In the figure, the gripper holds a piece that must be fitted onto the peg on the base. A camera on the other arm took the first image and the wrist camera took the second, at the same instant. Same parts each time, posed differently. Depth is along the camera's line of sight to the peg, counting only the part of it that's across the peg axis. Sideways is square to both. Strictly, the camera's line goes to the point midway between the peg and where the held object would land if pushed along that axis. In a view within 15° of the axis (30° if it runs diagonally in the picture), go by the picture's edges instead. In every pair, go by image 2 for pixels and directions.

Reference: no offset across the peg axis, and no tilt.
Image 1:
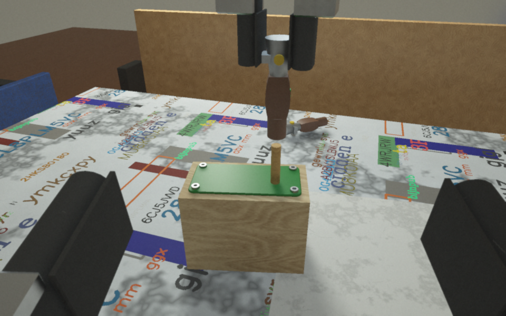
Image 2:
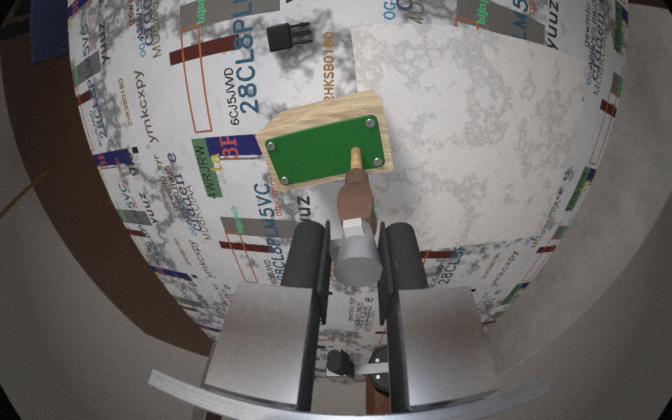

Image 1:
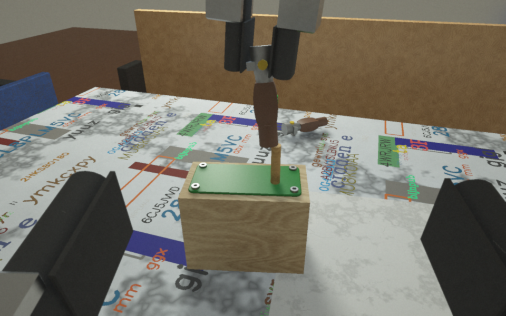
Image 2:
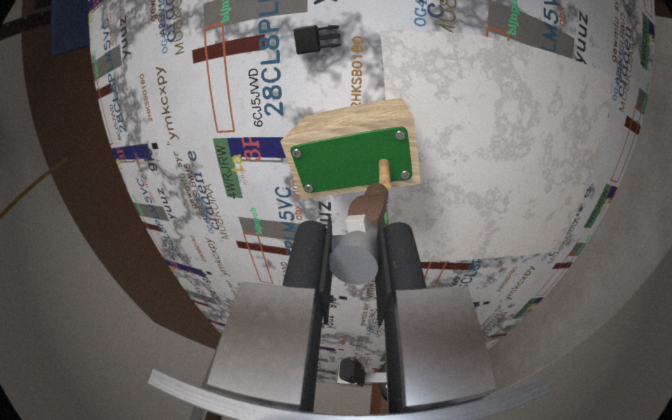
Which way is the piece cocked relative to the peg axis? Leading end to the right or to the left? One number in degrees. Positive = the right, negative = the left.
6
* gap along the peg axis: 1.6 mm

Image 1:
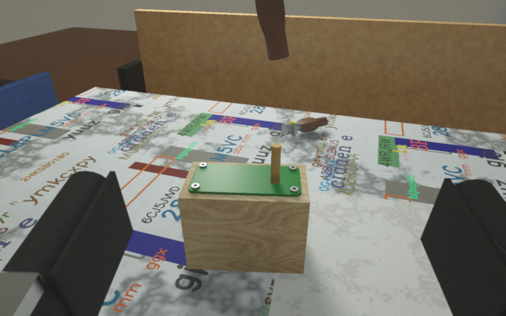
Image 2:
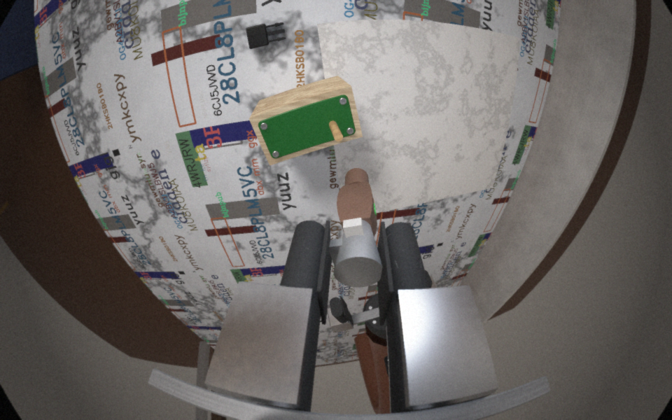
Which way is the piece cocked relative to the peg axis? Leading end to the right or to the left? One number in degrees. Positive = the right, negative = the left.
10
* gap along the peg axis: 63.5 mm

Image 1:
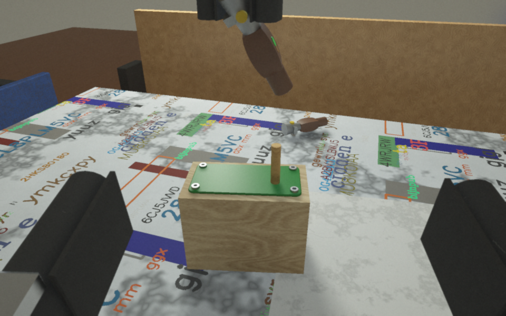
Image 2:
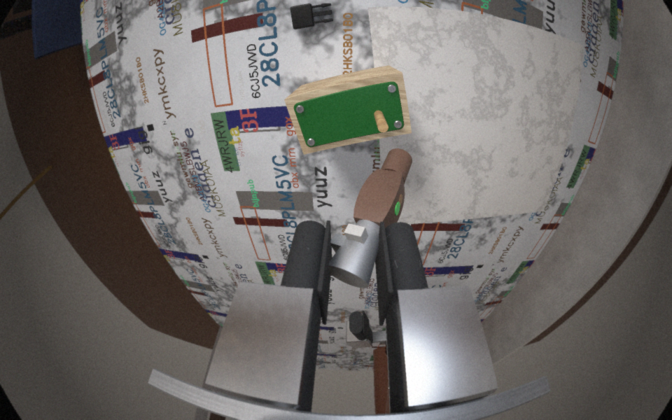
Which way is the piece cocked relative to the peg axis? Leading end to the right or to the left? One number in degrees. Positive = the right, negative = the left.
28
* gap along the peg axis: 43.7 mm
